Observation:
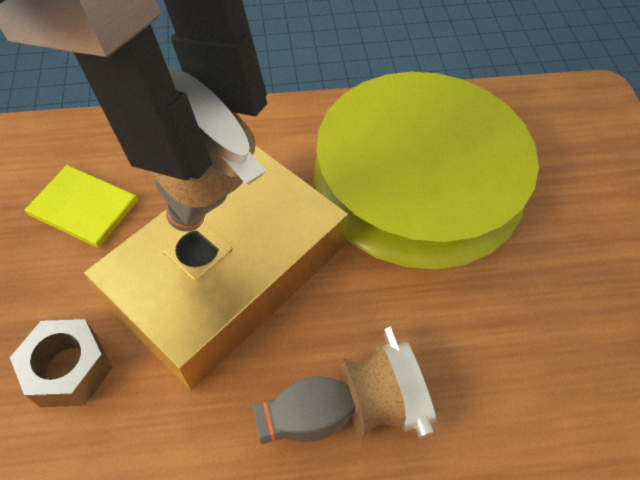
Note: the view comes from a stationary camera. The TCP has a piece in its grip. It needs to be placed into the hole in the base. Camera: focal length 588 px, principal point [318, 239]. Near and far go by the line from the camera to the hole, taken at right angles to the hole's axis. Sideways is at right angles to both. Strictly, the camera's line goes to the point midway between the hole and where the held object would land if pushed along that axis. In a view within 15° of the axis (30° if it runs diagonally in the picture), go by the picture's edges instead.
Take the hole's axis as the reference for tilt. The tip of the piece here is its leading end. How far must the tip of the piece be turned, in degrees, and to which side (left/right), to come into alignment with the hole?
13 degrees, right

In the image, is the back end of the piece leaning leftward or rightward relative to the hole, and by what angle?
Rightward, 13°

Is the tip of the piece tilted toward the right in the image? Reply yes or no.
no

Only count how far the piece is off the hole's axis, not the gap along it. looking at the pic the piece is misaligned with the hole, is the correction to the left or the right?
to the right

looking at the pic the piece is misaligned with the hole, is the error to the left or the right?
to the left

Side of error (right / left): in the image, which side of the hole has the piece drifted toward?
Left

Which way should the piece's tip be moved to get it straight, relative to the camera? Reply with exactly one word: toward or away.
toward

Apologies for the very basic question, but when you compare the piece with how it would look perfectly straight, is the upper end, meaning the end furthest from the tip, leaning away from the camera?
No

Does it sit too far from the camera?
Yes.

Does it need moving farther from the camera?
No.

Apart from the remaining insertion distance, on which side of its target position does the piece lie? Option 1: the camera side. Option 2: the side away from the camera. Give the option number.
2
